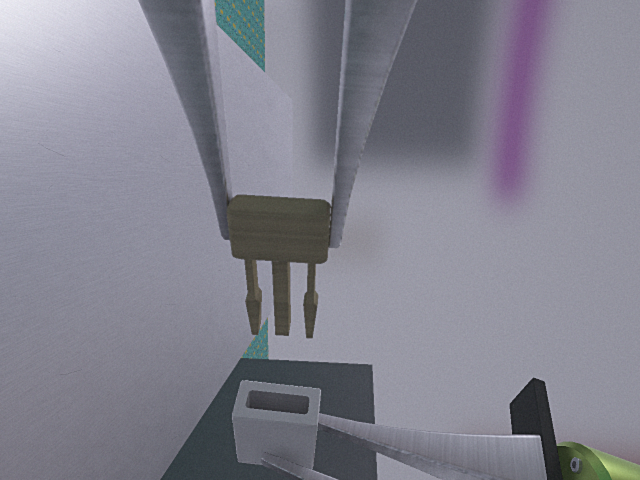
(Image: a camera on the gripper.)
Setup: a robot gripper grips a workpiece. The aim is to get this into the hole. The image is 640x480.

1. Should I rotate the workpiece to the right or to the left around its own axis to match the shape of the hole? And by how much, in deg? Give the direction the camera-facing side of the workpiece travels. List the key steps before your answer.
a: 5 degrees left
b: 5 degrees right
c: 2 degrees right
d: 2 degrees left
Across its tip, its midline runs from (253, 327) to (313, 331)
Matched to the hole, that would run from (253, 326) to (313, 332)
So it's rolled about 2° to the right
Answer: d
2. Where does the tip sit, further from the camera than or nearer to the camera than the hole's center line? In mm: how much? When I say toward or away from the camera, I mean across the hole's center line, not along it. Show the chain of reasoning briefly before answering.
Tip at (283, 329), hole at (277, 402)
Gap along the axis ≈ 32.8 mm
Pushed straight in, it lands at (282, 391)
Its miss has a component of 10.3 px further from the camera
Scale that way ≈ 2.7 px/mm
Offset = 10.3 / 2.7 = 3.8 mm
Answer: 3.8 mm further
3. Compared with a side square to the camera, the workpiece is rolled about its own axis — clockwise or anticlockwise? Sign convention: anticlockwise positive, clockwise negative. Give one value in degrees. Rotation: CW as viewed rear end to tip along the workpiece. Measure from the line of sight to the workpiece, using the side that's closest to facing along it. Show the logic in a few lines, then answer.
Across its tip, its midline runs from (253, 327) to (313, 331)
Square to the camera, that would run from (252, 331) to (313, 327)
So it's rolled about 9° clockwise
Answer: -9
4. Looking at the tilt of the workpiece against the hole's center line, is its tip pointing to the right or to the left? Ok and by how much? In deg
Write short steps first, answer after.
Tip at (283, 329)
30 mm back along its center line: (280, 251)
If it were straight, that would be at (284, 252)
The difference has a component of 3.2 px to the left
At about 3.97 px/mm, that's 3.2 / 3.97 = 0.8 mm
Its rear end leans asin(0.8 / 30) = 2° that way, so its tip points to the right
Answer: 2 degrees right
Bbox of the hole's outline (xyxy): [244, 389, 310, 414]
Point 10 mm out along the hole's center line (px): (277, 385)
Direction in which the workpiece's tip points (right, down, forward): [-0.04, 0.80, 0.60]
